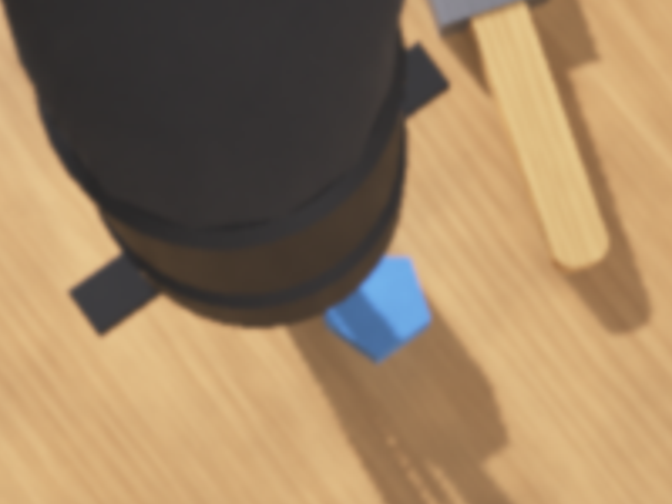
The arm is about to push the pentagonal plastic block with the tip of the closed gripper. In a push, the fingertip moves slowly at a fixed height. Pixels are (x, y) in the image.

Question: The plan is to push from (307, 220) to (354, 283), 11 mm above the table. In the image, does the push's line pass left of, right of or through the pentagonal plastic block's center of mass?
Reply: Through it

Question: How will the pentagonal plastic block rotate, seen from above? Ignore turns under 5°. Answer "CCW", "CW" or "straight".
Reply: straight
